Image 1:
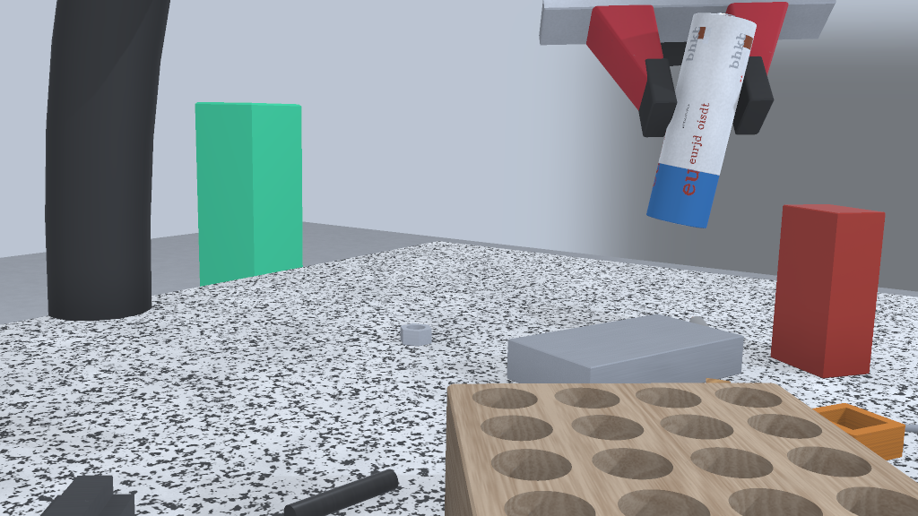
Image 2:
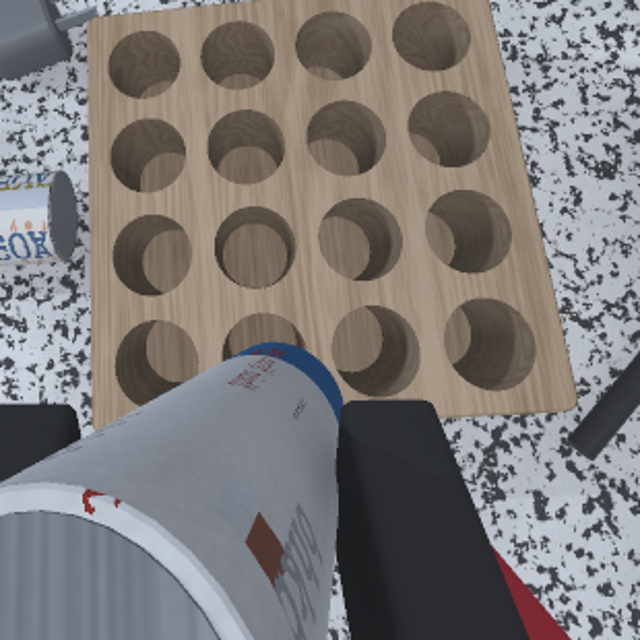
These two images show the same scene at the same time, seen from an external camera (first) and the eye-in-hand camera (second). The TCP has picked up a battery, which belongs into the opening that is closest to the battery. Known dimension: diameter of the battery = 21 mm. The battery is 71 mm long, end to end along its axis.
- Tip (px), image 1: (675, 221)
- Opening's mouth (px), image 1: (668, 397)
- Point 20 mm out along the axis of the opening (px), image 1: (671, 343)
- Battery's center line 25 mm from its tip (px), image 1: (693, 151)
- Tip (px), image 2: (278, 411)
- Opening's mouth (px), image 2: (264, 357)
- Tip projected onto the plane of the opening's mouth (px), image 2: (268, 360)
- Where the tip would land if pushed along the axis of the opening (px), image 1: (665, 396)
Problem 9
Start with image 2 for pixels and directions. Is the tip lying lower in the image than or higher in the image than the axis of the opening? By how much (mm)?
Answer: 0.7 mm lower
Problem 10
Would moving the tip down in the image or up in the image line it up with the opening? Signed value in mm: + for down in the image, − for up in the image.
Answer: -0.7
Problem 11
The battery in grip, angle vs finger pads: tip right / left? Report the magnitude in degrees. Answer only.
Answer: 13° right
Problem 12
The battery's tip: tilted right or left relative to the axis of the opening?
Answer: Right
